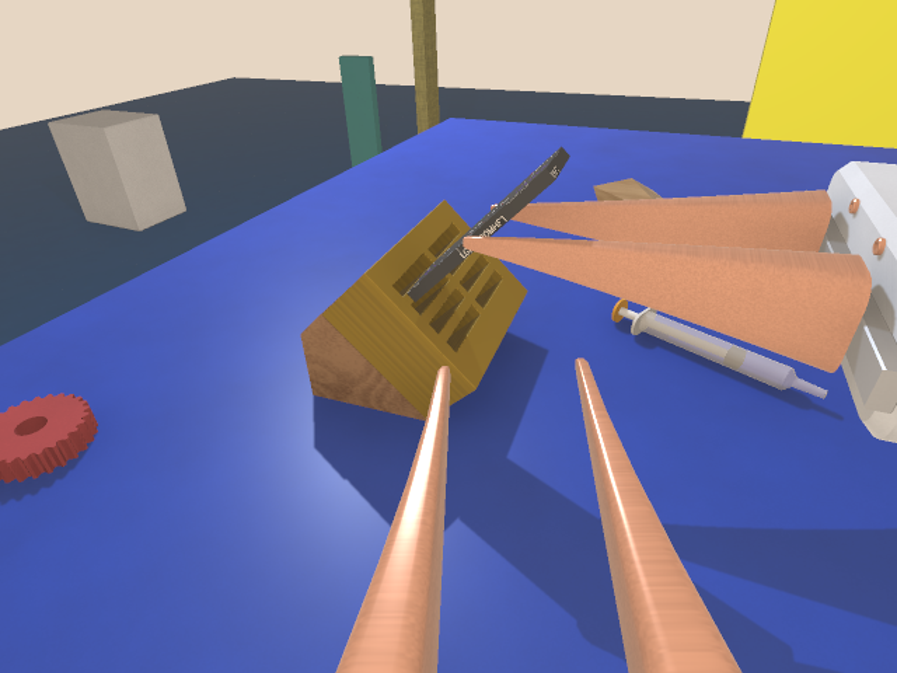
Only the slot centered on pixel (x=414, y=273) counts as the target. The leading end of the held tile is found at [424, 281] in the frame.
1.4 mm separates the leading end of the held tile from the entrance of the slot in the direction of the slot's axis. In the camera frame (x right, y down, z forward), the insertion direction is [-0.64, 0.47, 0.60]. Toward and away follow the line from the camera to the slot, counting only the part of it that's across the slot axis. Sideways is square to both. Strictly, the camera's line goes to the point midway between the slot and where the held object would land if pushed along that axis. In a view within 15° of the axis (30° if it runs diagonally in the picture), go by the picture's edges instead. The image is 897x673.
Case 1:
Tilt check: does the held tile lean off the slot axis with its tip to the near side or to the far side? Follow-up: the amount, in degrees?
Near side, 2°
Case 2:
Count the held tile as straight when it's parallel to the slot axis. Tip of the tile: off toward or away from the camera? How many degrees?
Toward, 2°
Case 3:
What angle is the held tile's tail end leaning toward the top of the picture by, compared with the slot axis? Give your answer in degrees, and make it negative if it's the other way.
1
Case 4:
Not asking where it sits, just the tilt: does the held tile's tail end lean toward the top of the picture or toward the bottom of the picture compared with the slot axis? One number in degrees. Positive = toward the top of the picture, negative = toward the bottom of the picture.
1
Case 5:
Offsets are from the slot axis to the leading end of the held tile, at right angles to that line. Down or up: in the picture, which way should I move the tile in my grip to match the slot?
up
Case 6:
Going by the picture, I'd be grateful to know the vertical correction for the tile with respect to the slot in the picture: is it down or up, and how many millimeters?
Up, 5.5 mm
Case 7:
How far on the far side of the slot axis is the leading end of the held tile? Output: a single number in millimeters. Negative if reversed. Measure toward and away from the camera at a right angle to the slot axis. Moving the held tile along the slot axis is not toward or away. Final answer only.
0.4
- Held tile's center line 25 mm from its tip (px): [463, 246]
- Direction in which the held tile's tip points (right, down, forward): [-0.65, 0.50, 0.57]
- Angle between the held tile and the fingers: 47°
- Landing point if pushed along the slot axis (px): [422, 283]
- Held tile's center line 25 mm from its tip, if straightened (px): [463, 248]
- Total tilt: 2°
